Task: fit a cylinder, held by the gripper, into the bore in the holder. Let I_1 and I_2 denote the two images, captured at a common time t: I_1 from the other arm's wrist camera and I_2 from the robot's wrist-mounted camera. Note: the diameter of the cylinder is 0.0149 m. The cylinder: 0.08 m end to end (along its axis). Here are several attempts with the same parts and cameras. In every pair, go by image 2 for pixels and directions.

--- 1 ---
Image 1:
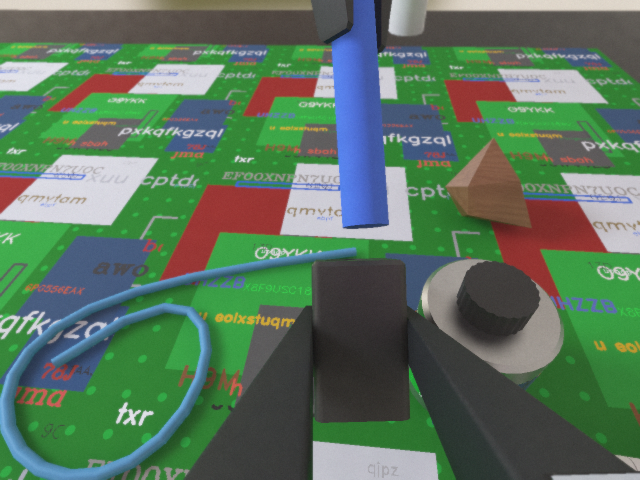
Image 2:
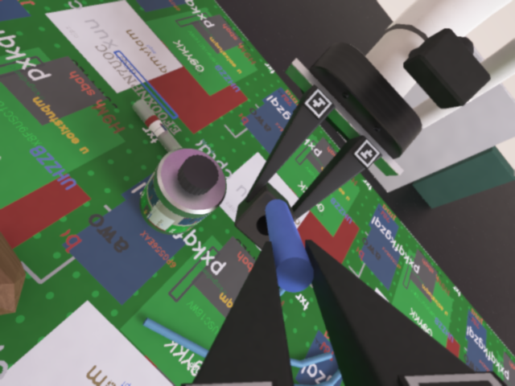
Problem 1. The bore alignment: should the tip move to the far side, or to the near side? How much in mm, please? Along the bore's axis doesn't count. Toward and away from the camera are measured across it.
far side, 12.1 mm

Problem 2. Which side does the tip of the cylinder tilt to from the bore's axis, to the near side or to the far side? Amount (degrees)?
near side, 2.5°

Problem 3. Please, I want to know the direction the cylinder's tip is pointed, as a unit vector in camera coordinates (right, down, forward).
[-0.02, -0.25, 0.97]

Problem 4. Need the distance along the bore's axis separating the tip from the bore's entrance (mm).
10.9 mm

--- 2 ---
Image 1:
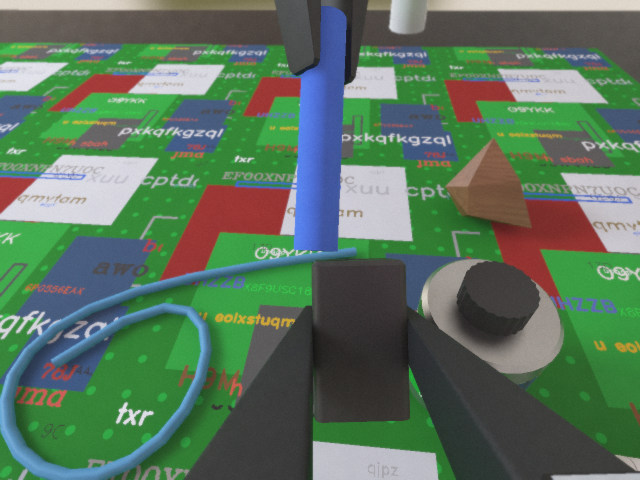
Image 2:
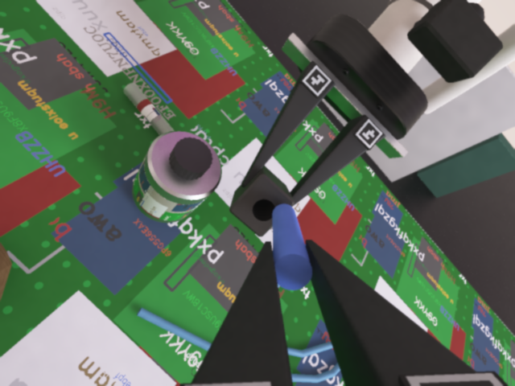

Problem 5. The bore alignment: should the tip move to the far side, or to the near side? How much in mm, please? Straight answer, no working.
near side, 4.9 mm

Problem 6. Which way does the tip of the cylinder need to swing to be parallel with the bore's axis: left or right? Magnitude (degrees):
left, 2.7°

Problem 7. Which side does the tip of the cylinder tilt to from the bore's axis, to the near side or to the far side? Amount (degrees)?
far side, 2.6°

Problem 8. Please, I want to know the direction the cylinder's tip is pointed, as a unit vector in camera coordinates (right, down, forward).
[0.05, -0.20, 0.98]

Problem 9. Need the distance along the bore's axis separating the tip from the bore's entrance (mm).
3.5 mm

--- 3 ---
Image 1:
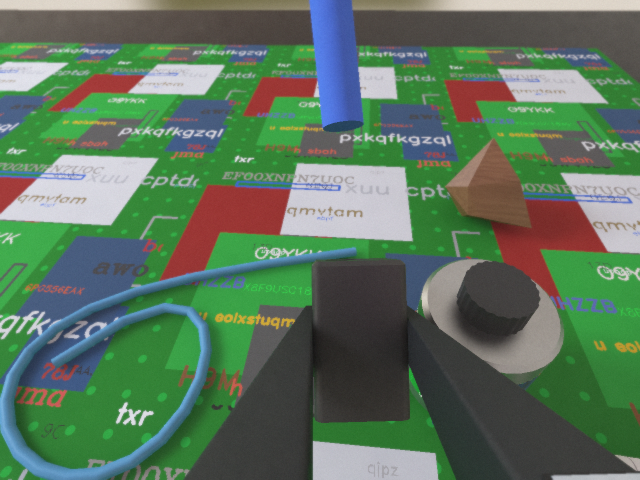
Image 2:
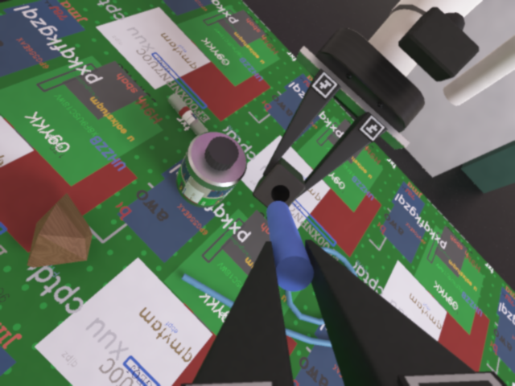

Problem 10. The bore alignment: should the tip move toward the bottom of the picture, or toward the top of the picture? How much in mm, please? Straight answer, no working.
0.0 mm

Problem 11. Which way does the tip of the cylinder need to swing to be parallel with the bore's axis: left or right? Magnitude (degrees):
right, 6.6°

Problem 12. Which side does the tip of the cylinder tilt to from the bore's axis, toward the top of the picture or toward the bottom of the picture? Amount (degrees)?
down, 0.4°

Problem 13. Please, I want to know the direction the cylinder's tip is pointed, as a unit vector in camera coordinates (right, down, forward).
[-0.01, -0.23, 0.97]

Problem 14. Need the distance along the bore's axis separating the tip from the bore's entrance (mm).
48.2 mm

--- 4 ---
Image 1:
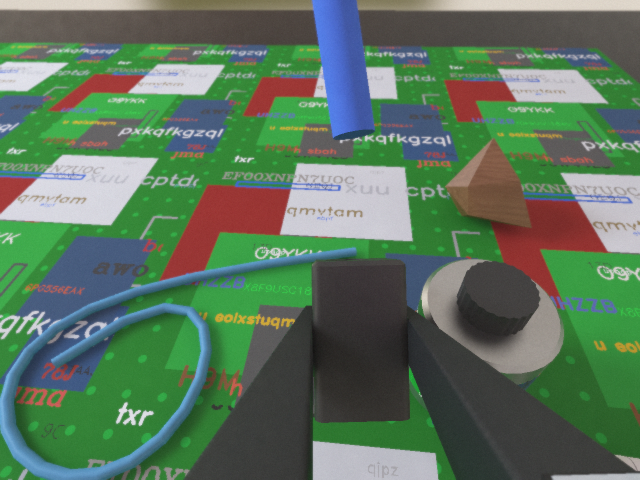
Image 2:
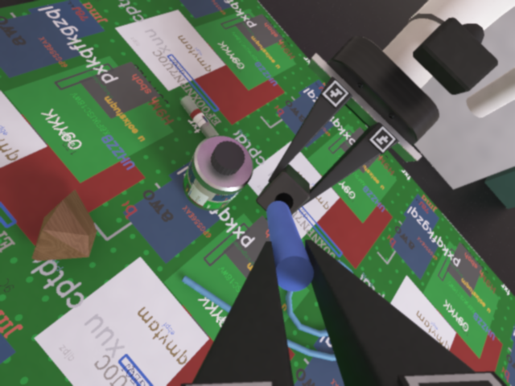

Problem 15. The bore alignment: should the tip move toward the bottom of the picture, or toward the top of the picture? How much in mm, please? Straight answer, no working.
down, 4.8 mm

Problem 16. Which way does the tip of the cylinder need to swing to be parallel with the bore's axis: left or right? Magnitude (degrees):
right, 10.2°

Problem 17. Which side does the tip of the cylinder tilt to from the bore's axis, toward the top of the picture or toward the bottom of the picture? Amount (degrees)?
up, 0.3°

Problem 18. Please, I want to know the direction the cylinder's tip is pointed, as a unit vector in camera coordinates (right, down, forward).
[-0.01, -0.23, 0.97]

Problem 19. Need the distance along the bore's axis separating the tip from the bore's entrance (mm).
44.0 mm

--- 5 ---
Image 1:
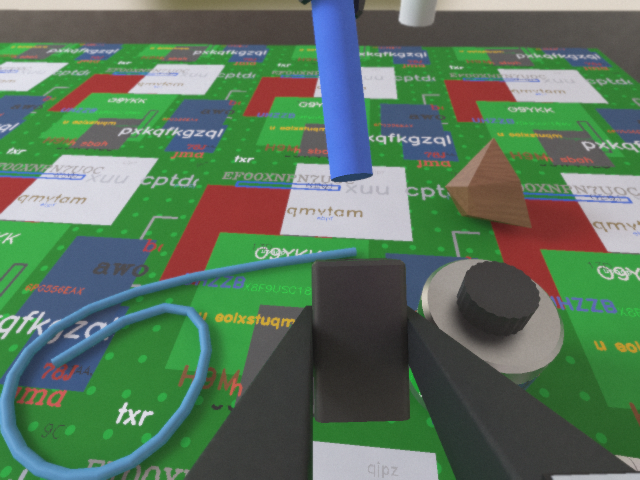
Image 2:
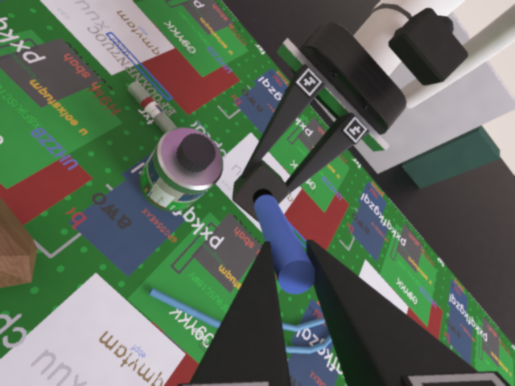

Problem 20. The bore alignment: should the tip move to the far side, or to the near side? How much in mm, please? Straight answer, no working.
far side, 3.3 mm

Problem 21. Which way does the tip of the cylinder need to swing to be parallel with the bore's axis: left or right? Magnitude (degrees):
right, 3.5°

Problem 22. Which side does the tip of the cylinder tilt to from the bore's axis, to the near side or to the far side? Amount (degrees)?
near side, 3.7°

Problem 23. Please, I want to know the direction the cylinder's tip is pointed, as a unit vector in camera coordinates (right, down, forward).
[-0.12, -0.30, 0.95]

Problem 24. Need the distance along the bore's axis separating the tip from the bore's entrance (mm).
29.0 mm
